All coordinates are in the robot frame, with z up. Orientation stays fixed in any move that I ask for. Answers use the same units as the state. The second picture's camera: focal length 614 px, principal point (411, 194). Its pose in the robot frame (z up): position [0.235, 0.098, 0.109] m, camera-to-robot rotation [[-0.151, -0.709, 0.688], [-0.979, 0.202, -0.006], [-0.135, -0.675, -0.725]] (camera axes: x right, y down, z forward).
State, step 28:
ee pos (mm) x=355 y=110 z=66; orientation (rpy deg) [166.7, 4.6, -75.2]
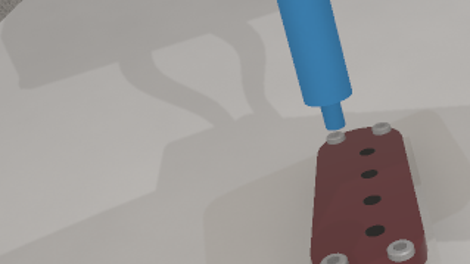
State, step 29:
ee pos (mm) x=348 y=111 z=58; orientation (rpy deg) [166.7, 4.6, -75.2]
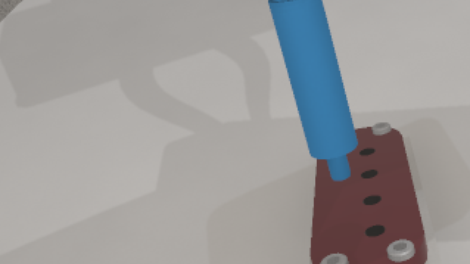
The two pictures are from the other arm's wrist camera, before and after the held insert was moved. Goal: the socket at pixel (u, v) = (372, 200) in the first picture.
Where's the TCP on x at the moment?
348 mm
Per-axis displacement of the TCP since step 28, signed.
x=-7 y=1 z=-8
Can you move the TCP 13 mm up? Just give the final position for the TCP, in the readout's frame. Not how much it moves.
x=348 y=111 z=71
